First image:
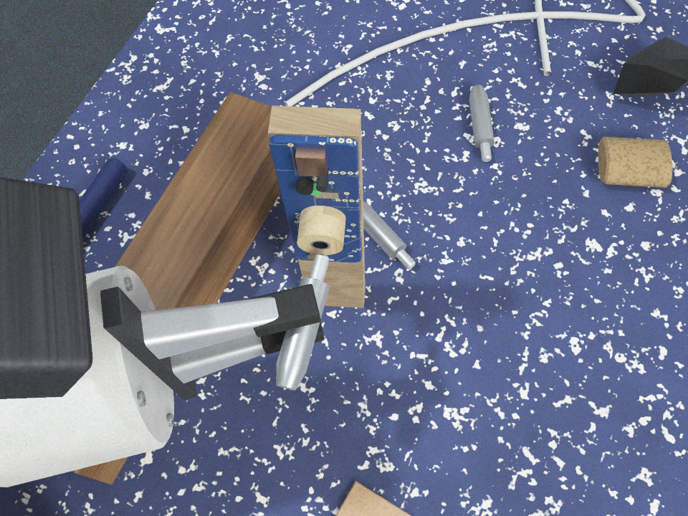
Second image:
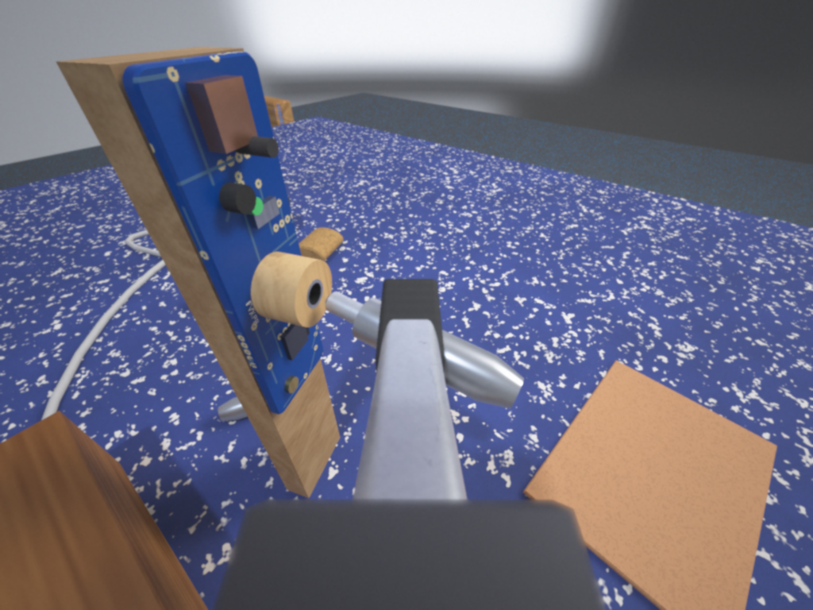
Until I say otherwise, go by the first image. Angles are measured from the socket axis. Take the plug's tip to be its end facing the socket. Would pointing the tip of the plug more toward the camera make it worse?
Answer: Yes

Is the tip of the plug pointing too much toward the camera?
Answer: Yes

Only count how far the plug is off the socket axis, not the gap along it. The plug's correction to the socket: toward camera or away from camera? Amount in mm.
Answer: Toward camera, 2.1 mm.

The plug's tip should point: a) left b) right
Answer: a

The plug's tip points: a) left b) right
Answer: b

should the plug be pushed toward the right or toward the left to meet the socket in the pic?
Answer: toward the left

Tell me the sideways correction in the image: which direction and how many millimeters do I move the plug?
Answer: Left, 1.4 mm
